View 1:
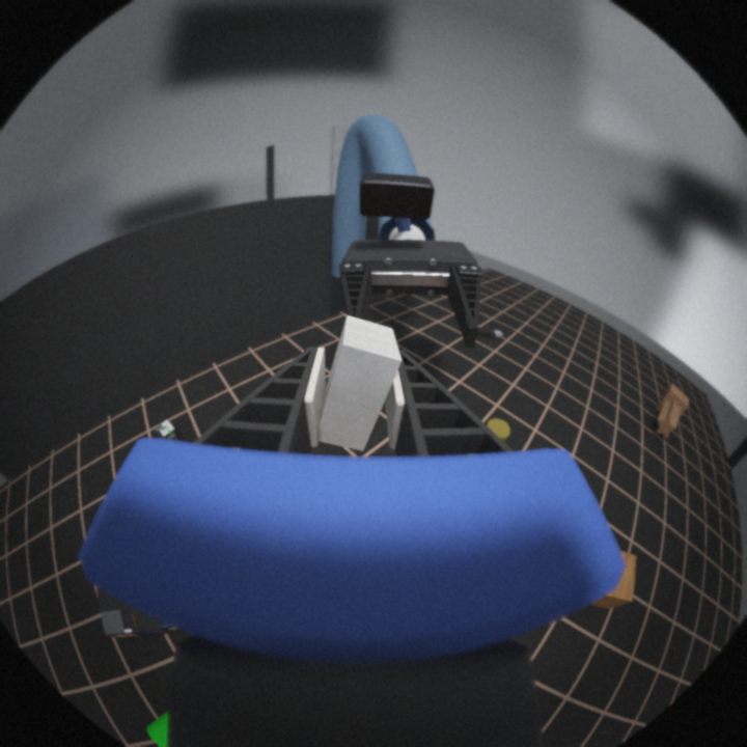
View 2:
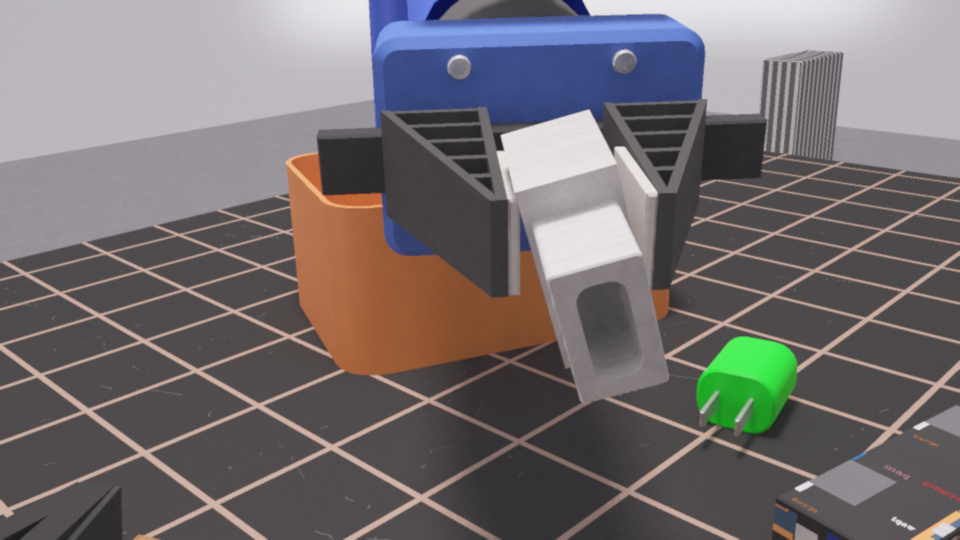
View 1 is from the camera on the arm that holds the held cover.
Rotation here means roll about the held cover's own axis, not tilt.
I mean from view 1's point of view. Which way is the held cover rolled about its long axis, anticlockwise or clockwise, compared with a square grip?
Clockwise

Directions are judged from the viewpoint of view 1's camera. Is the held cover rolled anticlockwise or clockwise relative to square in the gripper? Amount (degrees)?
Clockwise, 15 deg
